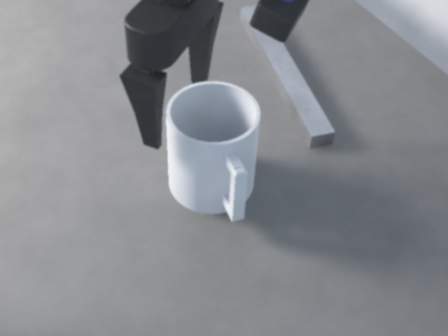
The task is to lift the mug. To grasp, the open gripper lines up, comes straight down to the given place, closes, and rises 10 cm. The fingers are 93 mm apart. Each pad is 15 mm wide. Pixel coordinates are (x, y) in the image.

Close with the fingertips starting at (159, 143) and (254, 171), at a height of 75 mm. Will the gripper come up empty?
No
